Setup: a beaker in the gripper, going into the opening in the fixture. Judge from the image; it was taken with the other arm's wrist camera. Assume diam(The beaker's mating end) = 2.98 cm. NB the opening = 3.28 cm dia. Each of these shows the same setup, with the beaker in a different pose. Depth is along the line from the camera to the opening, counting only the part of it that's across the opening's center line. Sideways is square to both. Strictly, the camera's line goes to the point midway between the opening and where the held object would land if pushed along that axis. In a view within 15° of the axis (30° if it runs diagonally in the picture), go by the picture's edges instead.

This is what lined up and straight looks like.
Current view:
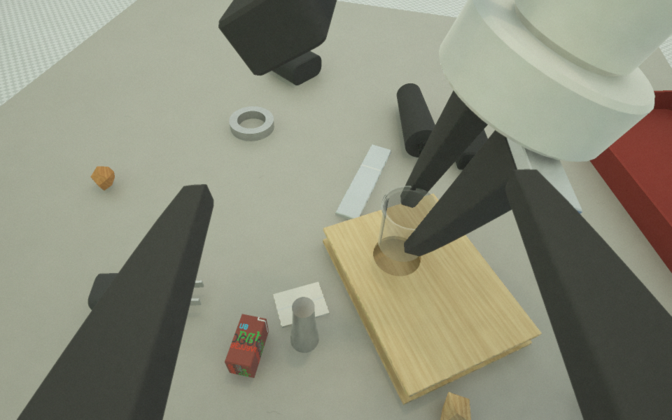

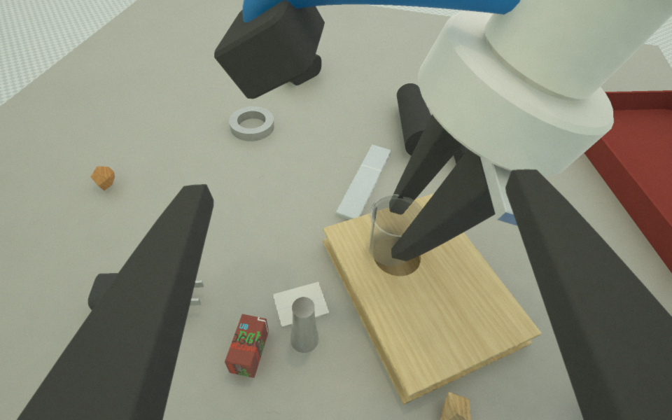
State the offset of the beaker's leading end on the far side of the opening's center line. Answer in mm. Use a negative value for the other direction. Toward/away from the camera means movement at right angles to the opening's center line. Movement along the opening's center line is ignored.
3.9
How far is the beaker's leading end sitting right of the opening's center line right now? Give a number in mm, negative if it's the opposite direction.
-6.3
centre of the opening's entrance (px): (396, 255)

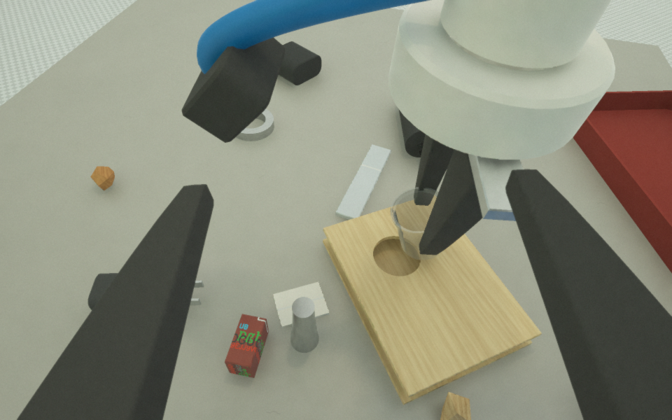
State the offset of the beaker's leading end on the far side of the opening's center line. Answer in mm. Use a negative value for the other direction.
10.4
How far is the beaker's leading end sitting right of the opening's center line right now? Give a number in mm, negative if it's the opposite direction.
13.5
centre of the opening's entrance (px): (396, 255)

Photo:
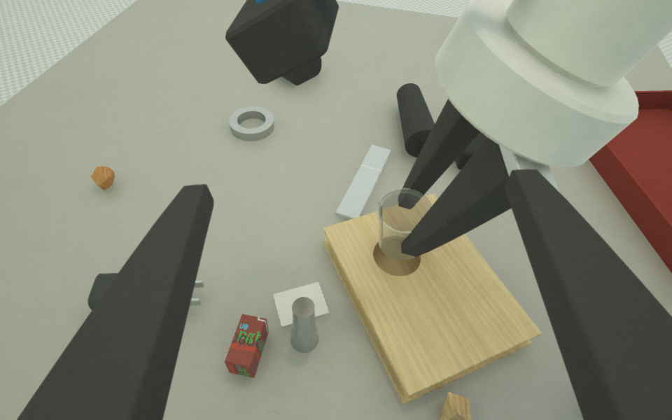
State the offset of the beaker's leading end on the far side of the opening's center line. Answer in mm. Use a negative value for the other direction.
6.0
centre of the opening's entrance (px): (396, 255)

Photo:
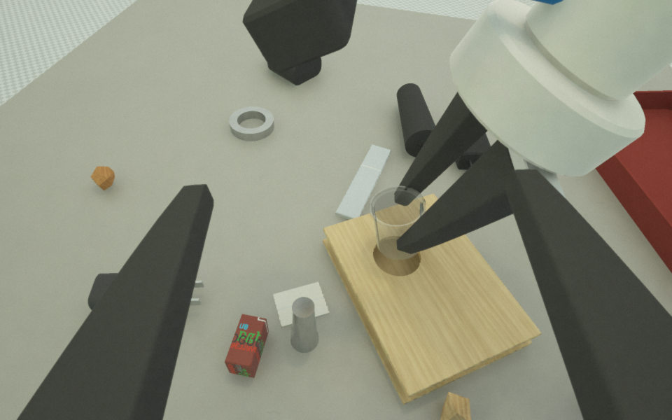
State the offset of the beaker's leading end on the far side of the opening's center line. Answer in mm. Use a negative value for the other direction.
4.5
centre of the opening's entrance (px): (396, 255)

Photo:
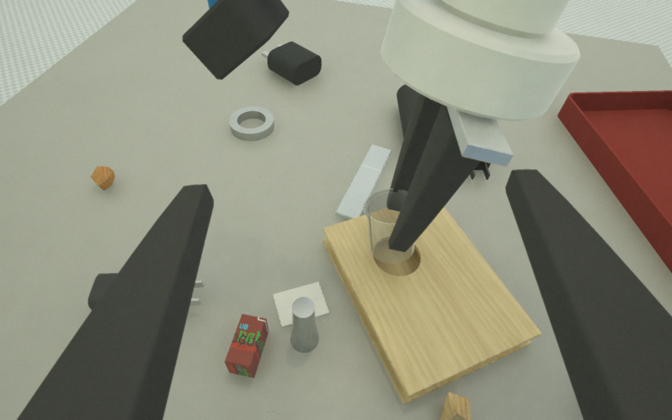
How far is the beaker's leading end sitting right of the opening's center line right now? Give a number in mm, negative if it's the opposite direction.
-4.9
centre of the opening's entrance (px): (396, 255)

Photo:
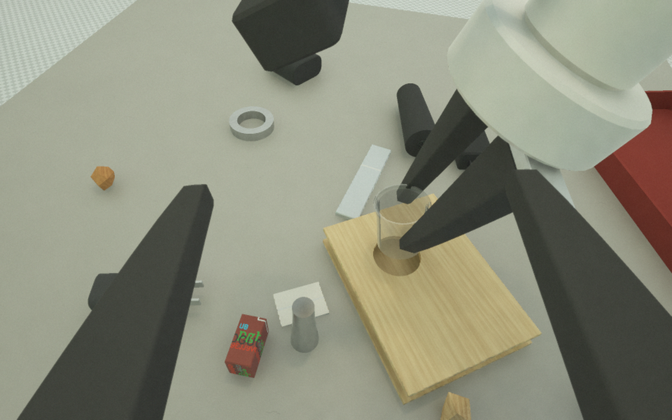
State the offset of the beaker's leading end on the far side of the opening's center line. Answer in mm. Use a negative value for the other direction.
2.3
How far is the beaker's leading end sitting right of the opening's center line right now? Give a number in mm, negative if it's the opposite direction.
-0.8
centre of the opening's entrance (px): (396, 255)
